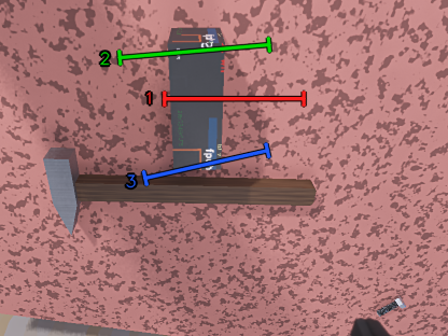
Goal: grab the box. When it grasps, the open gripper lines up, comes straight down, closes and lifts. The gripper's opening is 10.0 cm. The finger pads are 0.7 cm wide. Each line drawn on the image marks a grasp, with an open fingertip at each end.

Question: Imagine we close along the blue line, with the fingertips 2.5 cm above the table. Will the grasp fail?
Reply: Yes
